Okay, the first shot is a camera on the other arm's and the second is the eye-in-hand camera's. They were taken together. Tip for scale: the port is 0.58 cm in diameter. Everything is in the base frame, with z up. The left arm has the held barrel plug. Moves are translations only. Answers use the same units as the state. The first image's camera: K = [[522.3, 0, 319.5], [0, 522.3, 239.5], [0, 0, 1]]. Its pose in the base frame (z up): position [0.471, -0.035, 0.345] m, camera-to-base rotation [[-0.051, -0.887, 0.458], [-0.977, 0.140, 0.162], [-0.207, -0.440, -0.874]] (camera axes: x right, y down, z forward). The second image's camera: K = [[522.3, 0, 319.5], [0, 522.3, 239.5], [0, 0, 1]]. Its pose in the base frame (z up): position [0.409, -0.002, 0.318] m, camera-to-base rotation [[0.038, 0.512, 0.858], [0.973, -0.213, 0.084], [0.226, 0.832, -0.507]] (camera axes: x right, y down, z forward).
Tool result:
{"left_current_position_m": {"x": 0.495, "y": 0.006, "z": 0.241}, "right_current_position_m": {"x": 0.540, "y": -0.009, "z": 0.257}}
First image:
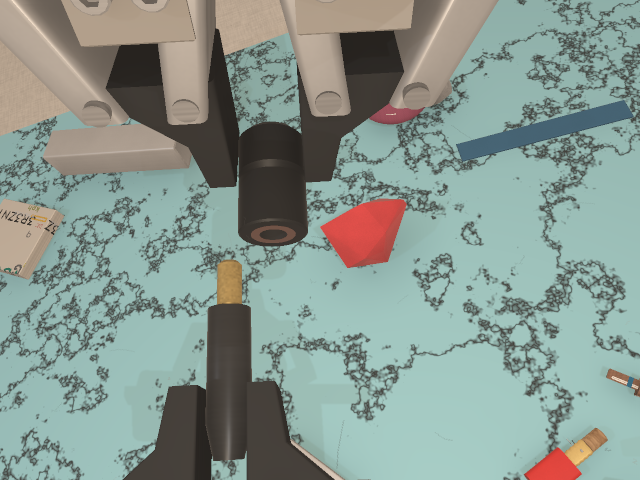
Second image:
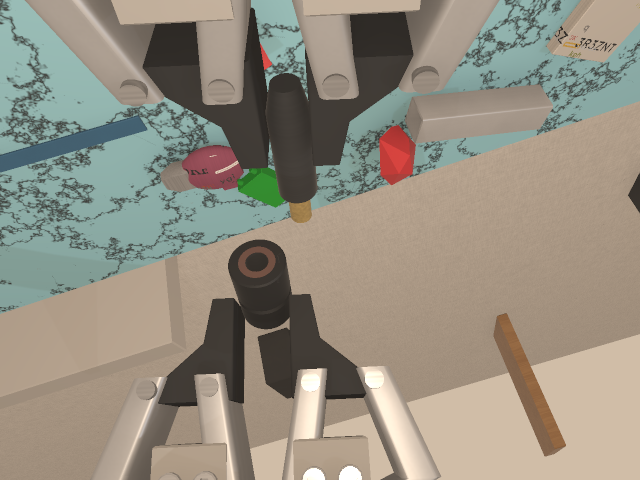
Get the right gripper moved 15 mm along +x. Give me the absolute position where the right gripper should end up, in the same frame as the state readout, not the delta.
{"x": 0.555, "y": -0.009, "z": 0.257}
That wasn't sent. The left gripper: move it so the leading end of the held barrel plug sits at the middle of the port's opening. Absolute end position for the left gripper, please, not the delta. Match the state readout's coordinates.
{"x": 0.495, "y": -0.008, "z": 0.252}
